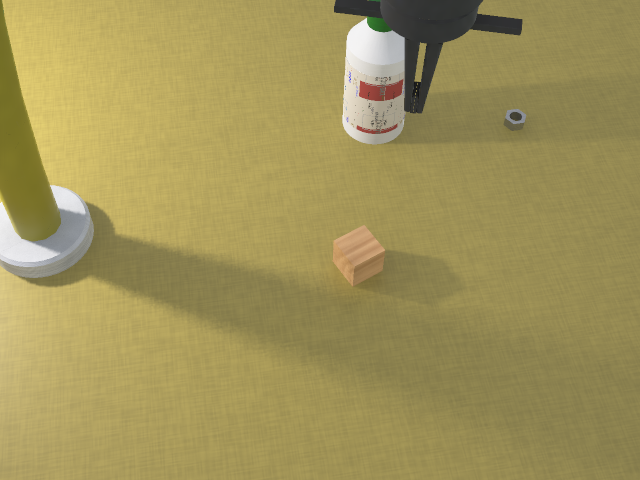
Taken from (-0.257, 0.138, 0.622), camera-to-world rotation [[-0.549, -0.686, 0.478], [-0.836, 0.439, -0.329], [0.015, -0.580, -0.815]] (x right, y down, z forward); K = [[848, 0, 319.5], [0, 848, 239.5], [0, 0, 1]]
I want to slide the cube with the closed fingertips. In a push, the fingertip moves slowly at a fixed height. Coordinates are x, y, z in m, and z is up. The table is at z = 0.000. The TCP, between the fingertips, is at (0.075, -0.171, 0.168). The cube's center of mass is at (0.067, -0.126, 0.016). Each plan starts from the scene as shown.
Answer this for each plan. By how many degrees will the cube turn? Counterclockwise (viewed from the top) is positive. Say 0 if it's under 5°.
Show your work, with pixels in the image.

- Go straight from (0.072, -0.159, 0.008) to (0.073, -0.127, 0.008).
Center of mass: (358, 255)
Path: (385, 240) to (355, 255)
Looking along the push, its line passes 0.006 m right of the center of mass.
Pushing on the right turns it counterclockwise.
Answer: 21

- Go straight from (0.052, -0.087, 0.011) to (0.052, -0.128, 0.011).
Center of mass: (358, 255)
Path: (330, 291) to (370, 269)
Looking along the push, its line passes 0.015 m right of the center of mass.
Pushing on the right turns it counterclockwise.
Answer: 53

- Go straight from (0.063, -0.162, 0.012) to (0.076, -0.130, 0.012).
Center of mass: (358, 255)
Path: (394, 243) to (356, 249)
Looking along the push, its line passes 0.010 m right of the center of mass.
Pushing on the right turns it counterclockwise.
Answer: 21
